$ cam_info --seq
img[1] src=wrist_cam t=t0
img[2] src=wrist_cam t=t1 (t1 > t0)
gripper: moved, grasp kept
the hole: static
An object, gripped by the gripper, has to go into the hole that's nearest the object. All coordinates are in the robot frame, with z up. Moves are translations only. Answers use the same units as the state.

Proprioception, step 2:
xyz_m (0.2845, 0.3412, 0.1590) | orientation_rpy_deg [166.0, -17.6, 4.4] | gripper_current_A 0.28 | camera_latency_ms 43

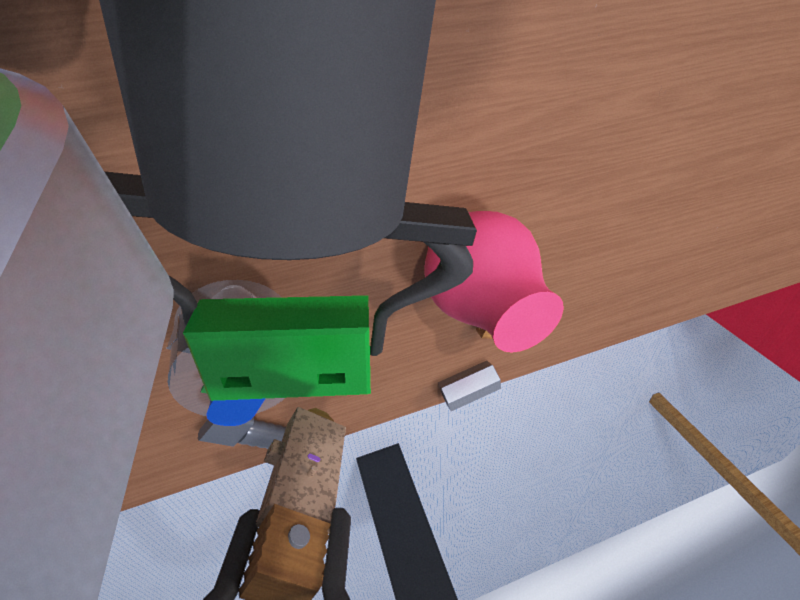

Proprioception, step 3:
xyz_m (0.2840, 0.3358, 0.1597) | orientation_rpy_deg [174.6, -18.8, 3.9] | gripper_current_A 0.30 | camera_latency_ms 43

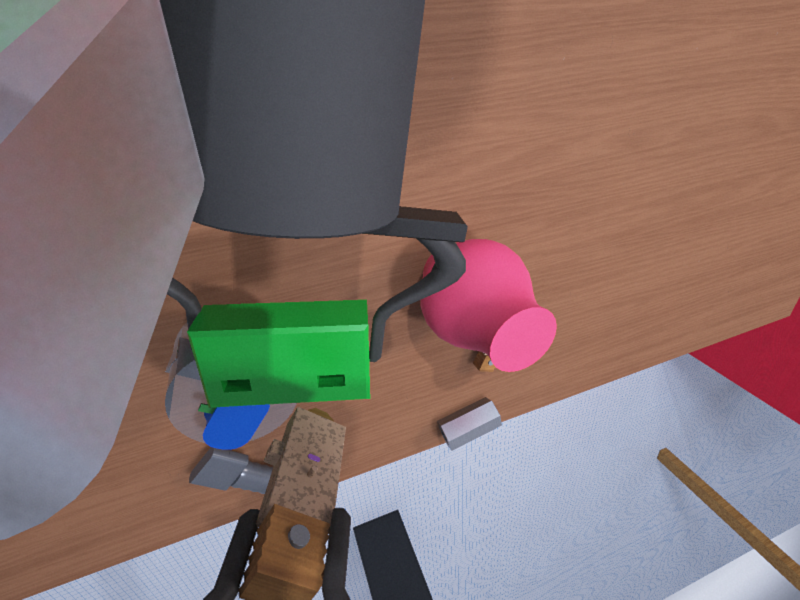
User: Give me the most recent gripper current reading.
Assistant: 0.30 A
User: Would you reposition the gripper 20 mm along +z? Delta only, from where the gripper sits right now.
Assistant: (0.0000, 0.0000, 0.0200)
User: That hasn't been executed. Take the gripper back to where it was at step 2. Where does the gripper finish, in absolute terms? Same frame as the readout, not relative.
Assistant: (0.2845, 0.3412, 0.1590)
